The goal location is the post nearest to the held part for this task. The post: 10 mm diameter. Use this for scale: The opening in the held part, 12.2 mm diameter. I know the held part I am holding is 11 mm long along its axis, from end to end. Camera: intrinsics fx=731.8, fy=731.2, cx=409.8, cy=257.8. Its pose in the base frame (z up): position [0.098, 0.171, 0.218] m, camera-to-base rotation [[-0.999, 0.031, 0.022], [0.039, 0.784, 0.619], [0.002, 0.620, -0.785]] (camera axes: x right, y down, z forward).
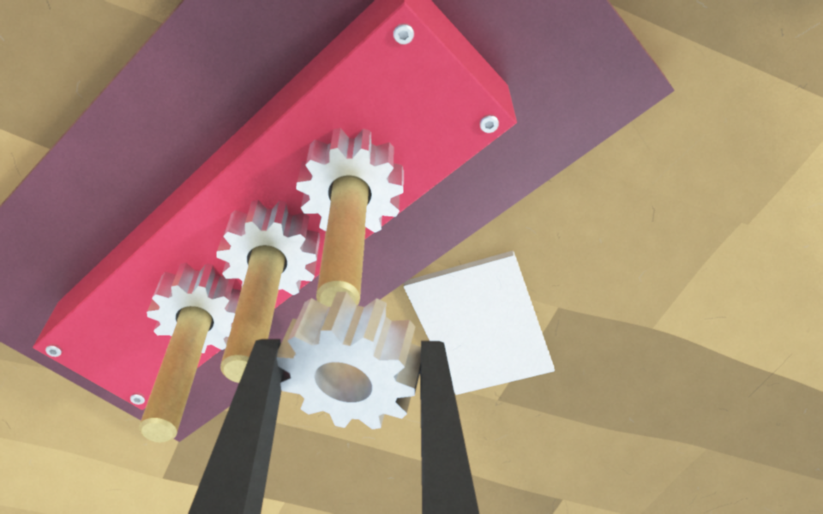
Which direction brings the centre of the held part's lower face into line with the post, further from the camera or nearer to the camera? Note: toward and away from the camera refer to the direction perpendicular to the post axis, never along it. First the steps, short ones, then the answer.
Leading end at [357, 343], post at [337, 300]
Gap along the axis ≈ 14.0 mm
Pushed straight on, it lands at [360, 299]
Its miss has a component of 2.2 px nearer to the camera
Scale that way ≈ 3.26 px/mm
Offset = 2.2 / 3.26 = 0.7 mm
=> Further
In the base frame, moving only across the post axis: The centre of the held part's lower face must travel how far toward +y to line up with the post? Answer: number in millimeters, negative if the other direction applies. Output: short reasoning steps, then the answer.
Move to the right ≈ -5.1 mm, along [-0.99, 0.16, 0.00]
Move further from the camera ≈ 0.7 mm, along [0.16, 0.99, 0.00]
y: -5.1 × 0.16 + 0.7 × 0.99 = -0.1 mm
=> -0.1
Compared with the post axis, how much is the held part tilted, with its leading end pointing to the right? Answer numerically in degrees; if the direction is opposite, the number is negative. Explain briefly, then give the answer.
Leading end at [357, 343]
10 mm back along its center line: [344, 378]
If it were straight, that would be at [354, 378]
The difference has a component of 9.4 px to the left
At about 4.93 px/mm, that's 9.4 / 4.93 = 1.9 mm
Its rear end leans asin(1.9 / 10) = 11° that way, so its leading end points to the right
=> 11
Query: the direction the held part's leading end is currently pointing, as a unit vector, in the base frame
[-0.20, -0.01, -0.98]
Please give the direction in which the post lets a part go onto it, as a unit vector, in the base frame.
[0.00, 0.00, -1.00]
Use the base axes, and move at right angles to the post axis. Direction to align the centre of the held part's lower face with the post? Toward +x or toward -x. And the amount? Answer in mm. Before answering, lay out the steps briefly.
Move to the right ≈ -5.1 mm, along [-0.99, 0.16, 0.00]
Move further from the camera ≈ 0.7 mm, along [0.16, 0.99, 0.00]
x: -5.1 × -0.99 + 0.7 × 0.16 = 5.2 mm
=> 5.2 mm +x
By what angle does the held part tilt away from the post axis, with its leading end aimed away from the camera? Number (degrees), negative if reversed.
-3
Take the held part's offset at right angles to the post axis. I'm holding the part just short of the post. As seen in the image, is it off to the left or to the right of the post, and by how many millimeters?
To the right, 5.1 mm
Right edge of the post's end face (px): [355, 301]
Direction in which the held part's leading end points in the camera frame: [0.19, -0.62, 0.76]
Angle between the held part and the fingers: 11°
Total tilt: 11°
